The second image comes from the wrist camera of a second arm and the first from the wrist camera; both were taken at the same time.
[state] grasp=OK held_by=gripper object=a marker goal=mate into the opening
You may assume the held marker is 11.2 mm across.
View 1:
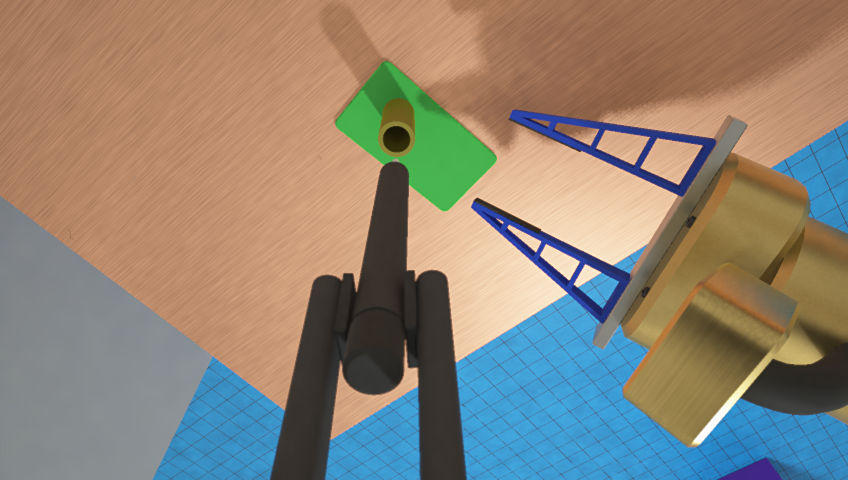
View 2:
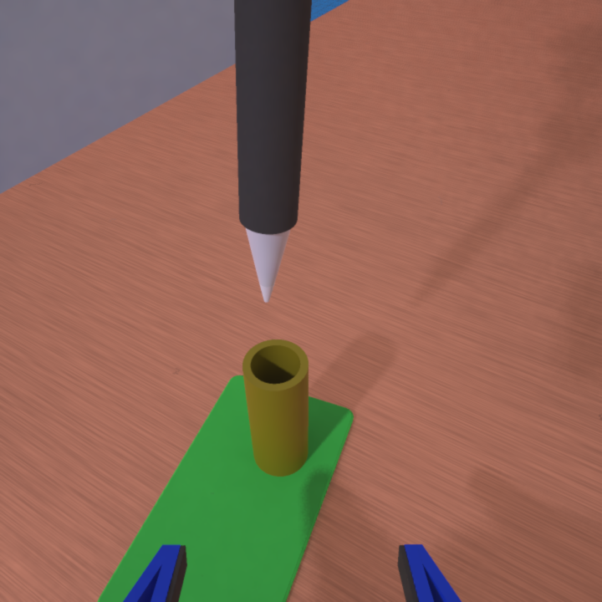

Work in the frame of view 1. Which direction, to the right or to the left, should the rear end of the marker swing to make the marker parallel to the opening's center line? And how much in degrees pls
0 degrees

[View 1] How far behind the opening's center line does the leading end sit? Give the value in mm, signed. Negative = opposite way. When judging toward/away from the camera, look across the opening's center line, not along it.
1

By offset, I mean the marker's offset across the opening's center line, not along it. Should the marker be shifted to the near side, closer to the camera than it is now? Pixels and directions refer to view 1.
Yes

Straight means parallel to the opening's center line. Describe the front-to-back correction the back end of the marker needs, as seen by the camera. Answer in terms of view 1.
Leaning away from the camera

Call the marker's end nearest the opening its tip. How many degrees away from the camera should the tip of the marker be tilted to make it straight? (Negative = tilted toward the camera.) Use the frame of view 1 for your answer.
-4°
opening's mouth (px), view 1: (396, 139)
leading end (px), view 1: (396, 159)
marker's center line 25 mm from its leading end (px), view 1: (394, 178)
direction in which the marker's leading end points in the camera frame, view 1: [-0.02, -0.42, 0.91]
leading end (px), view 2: (266, 300)
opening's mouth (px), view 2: (275, 364)
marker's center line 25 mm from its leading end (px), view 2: (268, 202)
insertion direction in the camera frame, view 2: [0.01, 0.72, 0.70]
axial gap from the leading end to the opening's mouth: 23 mm
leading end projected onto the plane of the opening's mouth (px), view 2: (271, 366)
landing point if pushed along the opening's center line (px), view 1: (397, 142)
